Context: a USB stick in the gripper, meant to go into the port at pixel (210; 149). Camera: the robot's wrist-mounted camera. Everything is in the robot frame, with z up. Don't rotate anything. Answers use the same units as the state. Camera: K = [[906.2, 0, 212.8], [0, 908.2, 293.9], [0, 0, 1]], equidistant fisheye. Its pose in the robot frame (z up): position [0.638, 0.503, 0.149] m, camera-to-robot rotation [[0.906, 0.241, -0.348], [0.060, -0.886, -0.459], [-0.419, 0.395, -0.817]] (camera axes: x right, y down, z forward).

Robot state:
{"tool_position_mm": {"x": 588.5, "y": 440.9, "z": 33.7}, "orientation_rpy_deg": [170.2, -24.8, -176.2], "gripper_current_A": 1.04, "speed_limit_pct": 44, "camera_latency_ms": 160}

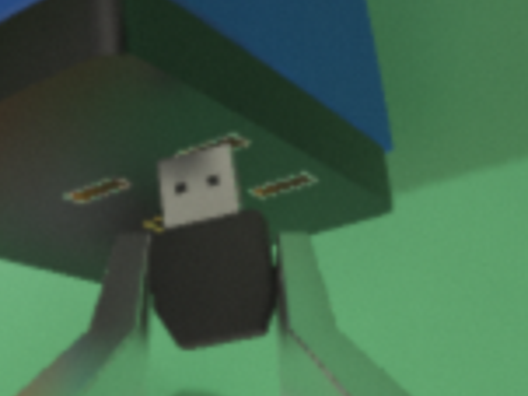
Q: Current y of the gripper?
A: 440.9 mm
